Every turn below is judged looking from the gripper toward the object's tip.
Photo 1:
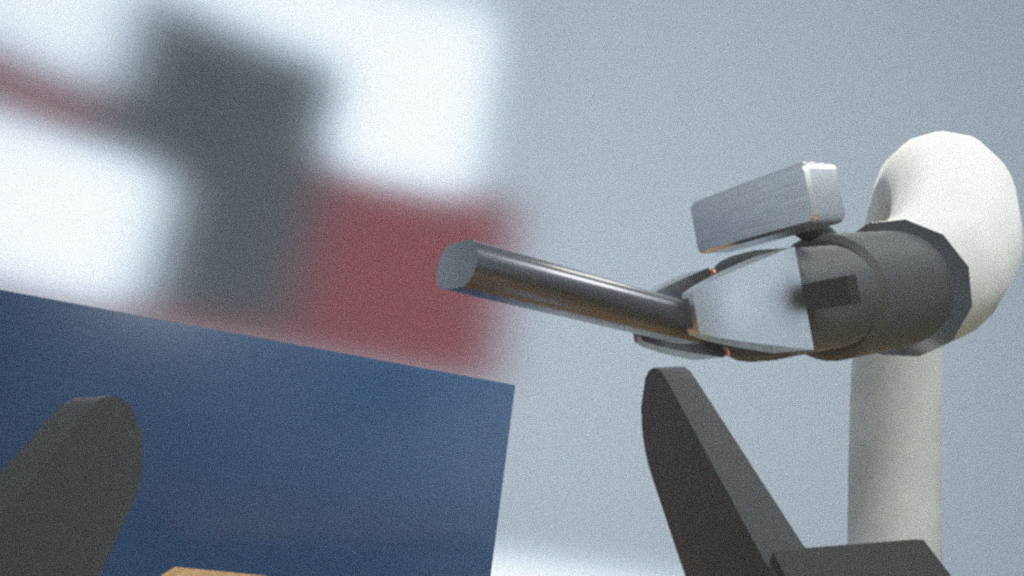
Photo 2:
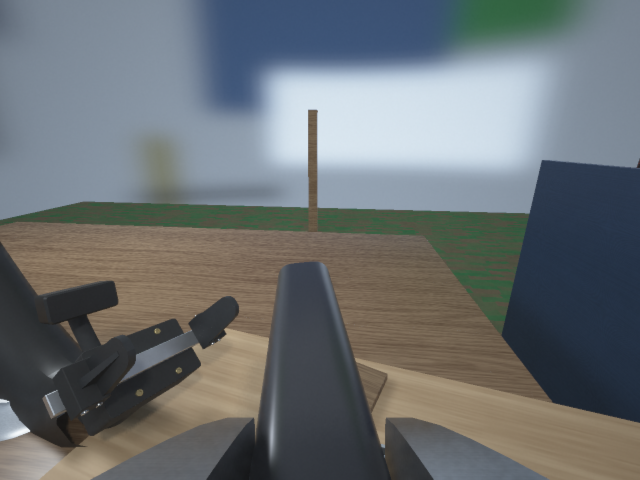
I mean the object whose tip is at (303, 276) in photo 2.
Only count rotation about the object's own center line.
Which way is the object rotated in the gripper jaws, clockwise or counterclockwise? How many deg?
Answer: 4° counterclockwise
